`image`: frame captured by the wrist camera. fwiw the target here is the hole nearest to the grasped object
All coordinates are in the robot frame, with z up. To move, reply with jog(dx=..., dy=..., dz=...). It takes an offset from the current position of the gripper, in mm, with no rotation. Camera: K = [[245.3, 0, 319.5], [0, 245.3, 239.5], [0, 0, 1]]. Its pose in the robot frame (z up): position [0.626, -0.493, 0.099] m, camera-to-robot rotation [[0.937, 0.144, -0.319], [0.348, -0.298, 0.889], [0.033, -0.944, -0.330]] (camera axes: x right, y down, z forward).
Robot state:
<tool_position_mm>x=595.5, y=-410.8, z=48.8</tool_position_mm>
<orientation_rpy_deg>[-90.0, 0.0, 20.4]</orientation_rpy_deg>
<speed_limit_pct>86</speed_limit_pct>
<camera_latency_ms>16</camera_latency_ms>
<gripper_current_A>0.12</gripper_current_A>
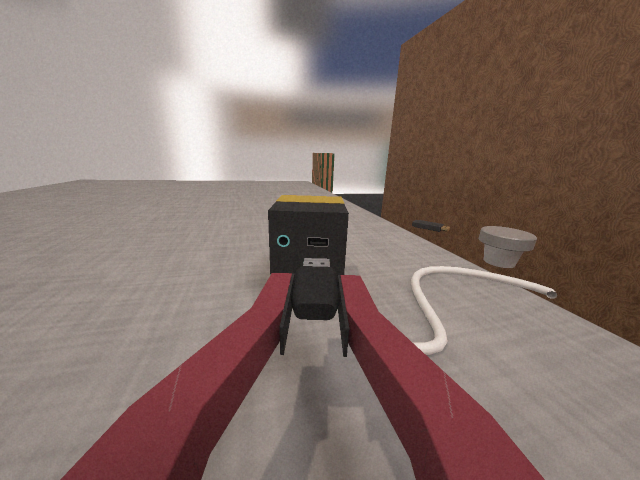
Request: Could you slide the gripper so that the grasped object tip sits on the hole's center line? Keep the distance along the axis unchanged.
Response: jog(dx=0.2, dy=0.1, dz=-2.6)
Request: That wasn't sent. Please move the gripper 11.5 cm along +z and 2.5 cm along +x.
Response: jog(dx=25.0, dy=0.0, dz=115.0)
